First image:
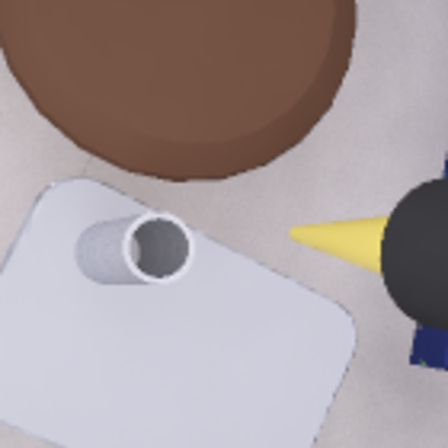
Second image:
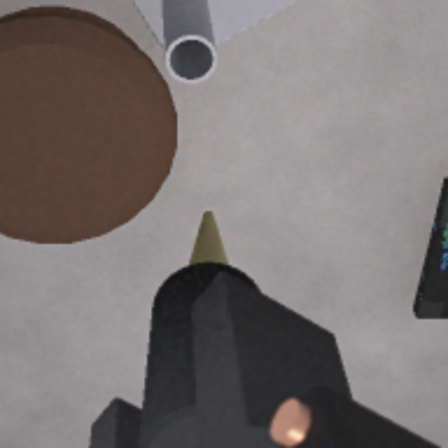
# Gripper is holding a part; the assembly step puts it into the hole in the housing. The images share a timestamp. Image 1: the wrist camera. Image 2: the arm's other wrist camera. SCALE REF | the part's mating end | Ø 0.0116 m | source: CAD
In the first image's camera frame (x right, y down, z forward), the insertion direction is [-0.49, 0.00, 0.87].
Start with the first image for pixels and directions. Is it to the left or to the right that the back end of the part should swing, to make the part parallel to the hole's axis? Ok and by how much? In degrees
left, 8°

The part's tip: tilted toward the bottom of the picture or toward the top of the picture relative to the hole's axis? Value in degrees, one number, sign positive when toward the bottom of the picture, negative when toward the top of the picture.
-5

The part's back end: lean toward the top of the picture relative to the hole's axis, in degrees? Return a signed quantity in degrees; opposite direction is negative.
-5

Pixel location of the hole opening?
[159, 248]

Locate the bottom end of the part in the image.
[295, 233]

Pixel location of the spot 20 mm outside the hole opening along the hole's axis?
[185, 245]

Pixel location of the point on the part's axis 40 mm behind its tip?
[433, 251]

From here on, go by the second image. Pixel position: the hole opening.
[191, 59]

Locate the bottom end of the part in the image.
[208, 215]

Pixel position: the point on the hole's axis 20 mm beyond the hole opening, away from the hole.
[194, 89]

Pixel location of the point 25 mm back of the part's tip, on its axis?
[208, 267]

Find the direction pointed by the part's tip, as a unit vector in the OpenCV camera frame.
[0.04, -0.44, 0.90]

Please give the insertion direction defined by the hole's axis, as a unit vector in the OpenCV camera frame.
[-0.02, -0.56, 0.82]

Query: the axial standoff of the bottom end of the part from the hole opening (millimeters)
83.2 mm

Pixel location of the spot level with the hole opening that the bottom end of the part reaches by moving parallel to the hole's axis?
[191, 60]

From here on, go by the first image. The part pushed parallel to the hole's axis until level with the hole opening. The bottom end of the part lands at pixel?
[158, 246]
